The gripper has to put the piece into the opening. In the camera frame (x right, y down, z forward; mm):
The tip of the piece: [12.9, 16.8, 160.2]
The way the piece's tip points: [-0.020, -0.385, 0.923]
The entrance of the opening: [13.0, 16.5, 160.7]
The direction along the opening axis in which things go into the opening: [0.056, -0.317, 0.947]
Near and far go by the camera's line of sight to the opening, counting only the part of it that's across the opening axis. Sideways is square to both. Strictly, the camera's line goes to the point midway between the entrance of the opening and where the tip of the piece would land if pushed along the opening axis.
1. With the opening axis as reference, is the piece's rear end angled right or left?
right

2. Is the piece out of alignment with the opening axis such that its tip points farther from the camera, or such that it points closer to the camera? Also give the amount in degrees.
closer, 4.5°

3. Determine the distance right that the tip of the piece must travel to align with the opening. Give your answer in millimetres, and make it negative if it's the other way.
0.0
